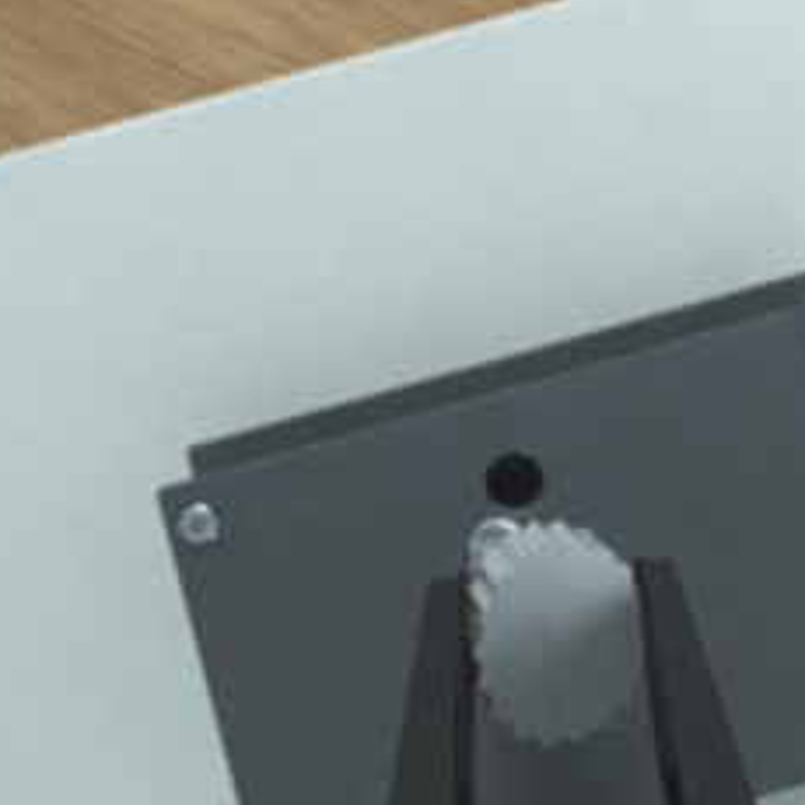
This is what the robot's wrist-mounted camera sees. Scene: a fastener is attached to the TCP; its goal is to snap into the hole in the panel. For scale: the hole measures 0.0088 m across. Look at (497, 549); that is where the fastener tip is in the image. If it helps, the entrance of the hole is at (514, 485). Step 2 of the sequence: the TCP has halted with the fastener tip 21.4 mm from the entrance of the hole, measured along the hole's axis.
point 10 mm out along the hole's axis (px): (514, 519)
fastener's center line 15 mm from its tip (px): (531, 596)
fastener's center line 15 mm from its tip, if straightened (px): (496, 622)

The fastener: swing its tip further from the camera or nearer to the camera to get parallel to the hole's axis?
nearer

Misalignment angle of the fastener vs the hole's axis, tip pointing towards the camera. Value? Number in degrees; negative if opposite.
-10

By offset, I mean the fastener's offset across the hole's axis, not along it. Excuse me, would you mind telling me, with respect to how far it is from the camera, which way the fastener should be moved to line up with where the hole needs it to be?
Farther from the camera

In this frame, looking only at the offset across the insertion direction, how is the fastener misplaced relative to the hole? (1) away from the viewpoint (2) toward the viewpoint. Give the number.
2
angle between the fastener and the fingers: 37°
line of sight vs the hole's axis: 26°

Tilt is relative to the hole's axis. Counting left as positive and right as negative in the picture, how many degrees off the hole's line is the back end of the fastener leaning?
-16°

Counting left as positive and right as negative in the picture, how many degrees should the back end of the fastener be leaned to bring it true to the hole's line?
16°
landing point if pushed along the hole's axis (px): (498, 471)
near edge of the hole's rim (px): (514, 455)
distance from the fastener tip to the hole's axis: 3 mm
